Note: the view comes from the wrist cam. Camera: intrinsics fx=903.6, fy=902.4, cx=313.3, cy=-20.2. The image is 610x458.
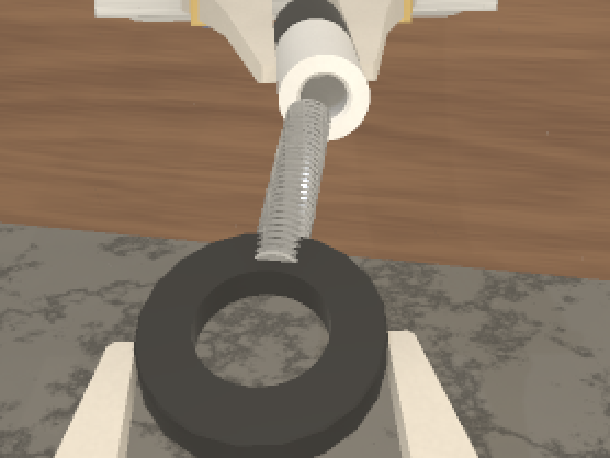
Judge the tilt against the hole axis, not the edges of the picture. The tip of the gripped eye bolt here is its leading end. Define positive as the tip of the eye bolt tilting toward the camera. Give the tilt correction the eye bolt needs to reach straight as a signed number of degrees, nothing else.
-16.2
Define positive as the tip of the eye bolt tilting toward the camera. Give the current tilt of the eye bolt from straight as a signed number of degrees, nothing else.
16.2
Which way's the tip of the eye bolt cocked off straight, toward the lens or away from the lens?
Toward
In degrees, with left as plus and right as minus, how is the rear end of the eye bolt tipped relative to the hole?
+14.0°
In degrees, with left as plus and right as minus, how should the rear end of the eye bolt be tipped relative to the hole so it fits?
-14.0°
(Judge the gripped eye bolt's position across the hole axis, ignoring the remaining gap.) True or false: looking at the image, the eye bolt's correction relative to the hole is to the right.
True
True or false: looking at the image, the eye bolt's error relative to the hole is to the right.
False
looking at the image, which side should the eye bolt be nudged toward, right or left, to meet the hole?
right
